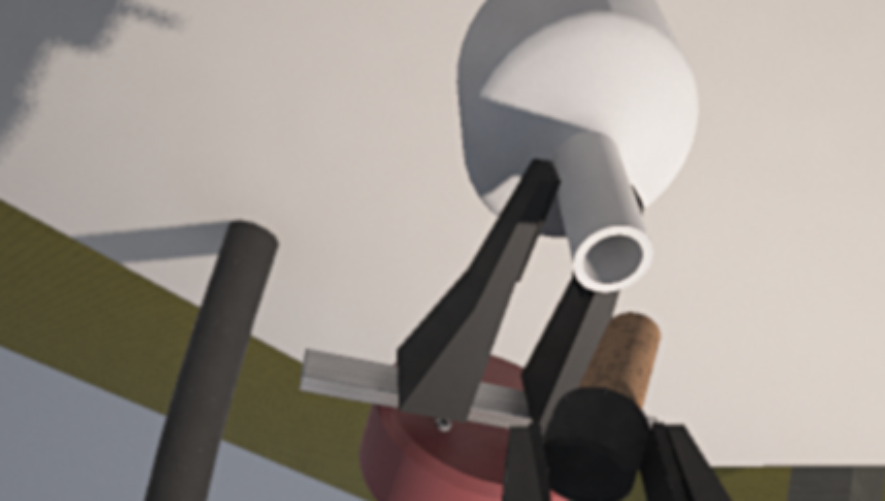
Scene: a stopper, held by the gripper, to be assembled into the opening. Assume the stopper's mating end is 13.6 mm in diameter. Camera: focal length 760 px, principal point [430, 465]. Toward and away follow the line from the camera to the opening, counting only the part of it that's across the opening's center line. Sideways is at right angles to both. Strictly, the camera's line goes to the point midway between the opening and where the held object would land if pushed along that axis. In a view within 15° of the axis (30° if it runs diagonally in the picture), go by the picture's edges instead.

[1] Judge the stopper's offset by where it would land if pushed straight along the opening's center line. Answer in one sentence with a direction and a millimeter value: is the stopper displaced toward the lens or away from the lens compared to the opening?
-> It is displaced 2.4 mm away from the lens.
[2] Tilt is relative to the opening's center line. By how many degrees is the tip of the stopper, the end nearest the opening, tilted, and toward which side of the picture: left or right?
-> 22° to the right
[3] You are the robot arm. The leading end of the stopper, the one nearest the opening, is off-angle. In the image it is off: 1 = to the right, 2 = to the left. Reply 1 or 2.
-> 1
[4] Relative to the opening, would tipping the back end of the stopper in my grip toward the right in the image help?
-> Yes
